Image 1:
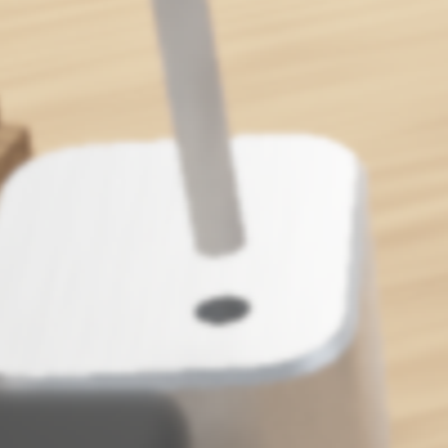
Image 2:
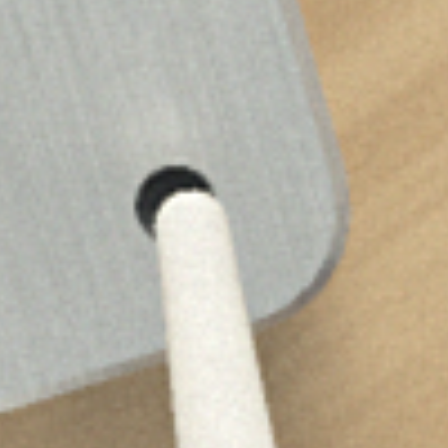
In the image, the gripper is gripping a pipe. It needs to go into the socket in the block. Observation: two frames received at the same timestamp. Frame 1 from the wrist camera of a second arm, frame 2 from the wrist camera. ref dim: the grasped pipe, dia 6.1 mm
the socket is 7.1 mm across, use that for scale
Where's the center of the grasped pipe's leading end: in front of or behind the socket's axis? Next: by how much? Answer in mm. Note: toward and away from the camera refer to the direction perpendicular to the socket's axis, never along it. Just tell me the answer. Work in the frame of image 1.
in front, 0.5 mm
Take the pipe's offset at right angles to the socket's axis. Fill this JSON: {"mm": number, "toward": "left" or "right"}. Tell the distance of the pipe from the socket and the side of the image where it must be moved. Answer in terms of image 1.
{"mm": 0.7, "toward": "left"}
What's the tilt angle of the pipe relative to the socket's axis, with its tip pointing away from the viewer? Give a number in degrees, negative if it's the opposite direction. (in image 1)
-1
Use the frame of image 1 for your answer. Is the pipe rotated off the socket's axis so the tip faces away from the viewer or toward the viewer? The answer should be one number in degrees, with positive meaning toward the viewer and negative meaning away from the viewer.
1
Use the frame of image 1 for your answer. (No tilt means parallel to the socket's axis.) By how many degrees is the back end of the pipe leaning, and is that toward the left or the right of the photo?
2°, toward the left.
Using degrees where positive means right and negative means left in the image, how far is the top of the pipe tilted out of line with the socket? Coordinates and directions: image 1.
-2°
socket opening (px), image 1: [222, 310]
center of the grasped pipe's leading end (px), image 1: [220, 245]
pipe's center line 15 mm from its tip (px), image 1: [200, 122]
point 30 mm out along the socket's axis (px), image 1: [191, 65]
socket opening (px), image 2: [175, 205]
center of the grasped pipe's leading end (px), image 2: [191, 227]
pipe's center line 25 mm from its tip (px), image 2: [202, 297]
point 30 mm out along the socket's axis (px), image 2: [201, 284]
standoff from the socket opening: 8.5 mm
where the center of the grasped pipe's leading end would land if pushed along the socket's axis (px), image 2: [184, 206]
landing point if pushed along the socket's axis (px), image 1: [229, 311]
